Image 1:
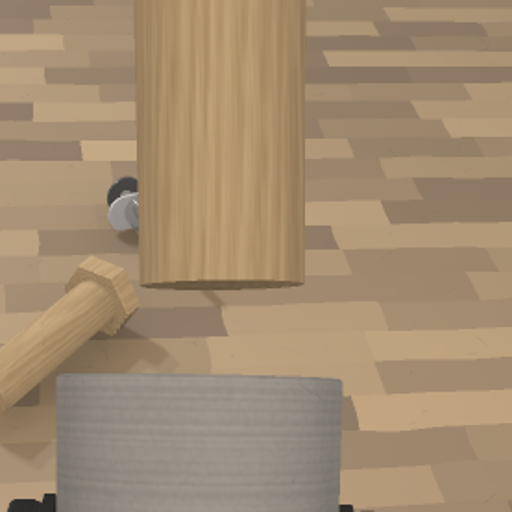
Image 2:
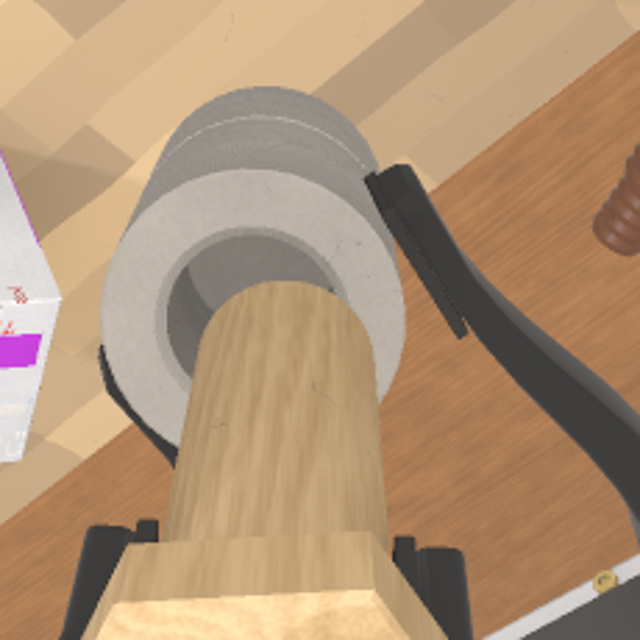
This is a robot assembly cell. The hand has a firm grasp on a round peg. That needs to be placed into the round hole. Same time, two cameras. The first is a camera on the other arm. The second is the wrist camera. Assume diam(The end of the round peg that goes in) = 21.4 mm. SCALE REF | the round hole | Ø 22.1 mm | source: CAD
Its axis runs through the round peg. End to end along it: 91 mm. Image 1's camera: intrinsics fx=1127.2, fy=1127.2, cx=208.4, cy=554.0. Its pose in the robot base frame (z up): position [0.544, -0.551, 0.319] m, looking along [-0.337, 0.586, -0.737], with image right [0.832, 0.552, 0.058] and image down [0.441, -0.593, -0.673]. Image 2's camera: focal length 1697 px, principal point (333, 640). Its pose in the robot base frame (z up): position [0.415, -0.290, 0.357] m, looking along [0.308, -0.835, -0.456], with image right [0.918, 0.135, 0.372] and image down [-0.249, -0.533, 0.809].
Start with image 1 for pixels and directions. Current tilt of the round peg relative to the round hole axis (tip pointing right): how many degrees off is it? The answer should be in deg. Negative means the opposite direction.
2

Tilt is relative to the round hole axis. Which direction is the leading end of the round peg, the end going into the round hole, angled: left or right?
right

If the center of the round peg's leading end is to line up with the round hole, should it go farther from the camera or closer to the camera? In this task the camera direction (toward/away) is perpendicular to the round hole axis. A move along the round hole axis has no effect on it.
Farther

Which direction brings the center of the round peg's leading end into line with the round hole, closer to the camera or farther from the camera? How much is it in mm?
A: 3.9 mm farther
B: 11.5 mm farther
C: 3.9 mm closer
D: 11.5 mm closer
A

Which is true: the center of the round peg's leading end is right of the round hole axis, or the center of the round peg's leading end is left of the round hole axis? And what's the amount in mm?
2.8 mm right

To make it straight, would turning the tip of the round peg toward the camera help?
Yes

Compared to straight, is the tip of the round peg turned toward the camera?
No
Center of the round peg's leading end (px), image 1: (222, 285)
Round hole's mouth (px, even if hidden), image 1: (199, 377)
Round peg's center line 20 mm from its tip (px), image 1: (220, 124)
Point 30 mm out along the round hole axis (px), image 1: (203, 146)
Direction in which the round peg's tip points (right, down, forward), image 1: [0.01, 0.98, 0.17]
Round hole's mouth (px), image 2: (252, 325)
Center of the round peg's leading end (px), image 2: (286, 367)
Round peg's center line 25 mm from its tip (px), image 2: (281, 446)
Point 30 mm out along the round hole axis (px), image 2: (243, 398)
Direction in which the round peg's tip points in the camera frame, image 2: [0.00, -0.48, 0.88]
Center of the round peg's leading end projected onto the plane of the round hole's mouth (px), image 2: (287, 339)
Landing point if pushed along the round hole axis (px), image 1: (220, 377)
